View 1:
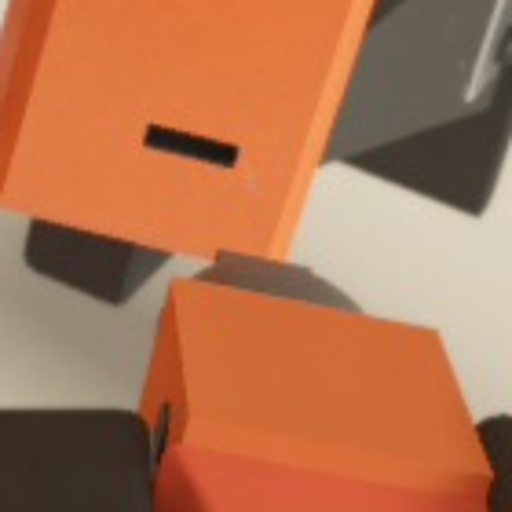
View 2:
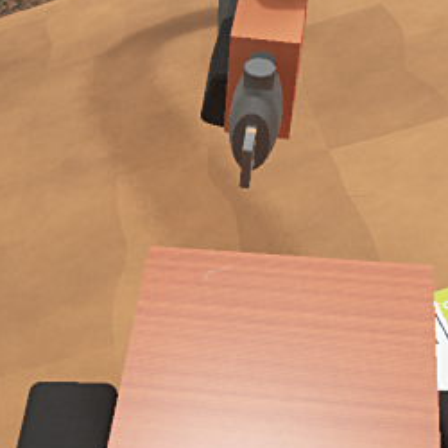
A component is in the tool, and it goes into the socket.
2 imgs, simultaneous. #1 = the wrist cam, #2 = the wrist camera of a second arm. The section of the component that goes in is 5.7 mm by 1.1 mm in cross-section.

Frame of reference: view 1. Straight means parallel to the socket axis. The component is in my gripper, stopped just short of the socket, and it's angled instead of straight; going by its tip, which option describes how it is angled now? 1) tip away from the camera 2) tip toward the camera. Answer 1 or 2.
1
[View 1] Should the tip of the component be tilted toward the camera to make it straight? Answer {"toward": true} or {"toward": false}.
{"toward": true}
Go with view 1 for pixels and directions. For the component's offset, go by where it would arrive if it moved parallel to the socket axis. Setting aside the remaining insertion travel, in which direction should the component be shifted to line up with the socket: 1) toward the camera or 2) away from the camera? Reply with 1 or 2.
1
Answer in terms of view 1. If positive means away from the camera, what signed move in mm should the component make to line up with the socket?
-1.6 mm
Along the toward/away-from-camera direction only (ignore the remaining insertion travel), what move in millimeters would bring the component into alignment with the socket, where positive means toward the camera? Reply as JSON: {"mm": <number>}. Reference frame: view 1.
{"mm": 1.6}
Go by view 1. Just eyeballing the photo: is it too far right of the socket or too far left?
It's too far right.
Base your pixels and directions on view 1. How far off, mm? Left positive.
-3.2 mm
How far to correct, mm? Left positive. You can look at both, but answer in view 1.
3.2 mm
